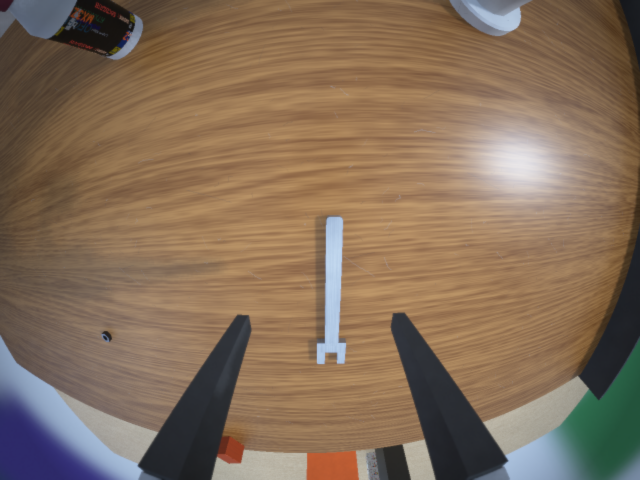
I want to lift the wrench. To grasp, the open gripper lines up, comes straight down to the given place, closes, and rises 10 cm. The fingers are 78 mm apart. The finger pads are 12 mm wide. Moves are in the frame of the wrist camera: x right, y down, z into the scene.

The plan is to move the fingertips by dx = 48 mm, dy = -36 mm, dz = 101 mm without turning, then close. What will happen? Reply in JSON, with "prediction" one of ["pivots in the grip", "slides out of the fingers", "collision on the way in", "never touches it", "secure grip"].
{"prediction": "collision on the way in"}

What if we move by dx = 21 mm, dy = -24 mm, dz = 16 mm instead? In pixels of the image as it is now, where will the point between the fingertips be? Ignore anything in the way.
(356, 274)

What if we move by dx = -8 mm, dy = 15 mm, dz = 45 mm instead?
(309, 323)

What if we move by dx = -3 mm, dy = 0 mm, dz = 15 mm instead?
(316, 315)

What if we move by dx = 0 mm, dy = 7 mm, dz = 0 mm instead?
(320, 334)

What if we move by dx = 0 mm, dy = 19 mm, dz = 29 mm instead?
(320, 336)

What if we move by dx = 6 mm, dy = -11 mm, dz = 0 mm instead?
(332, 304)

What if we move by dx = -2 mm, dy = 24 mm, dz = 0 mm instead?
(317, 362)

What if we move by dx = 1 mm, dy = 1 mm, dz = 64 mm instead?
(322, 298)
